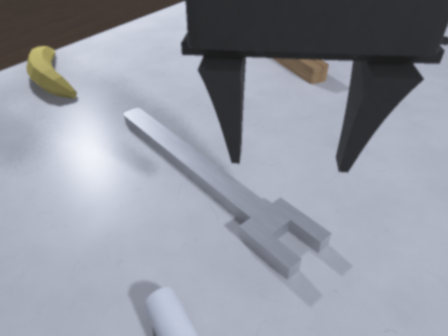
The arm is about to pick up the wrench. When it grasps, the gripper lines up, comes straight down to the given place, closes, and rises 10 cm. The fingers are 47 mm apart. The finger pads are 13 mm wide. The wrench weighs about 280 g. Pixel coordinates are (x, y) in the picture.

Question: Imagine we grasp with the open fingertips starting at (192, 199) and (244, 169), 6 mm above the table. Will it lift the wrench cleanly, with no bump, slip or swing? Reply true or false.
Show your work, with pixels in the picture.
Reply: Way in: clear.
The fingers overlap it by 4 mm from their tips.
Width at the pads: 15 mm
Once gripped, the pads press on it head-on.
Weight: about 280 g
Center of mass: (206, 174), 14 mm horizontally from the middle of where it's gripped
The pads can hold that.
Answer: true
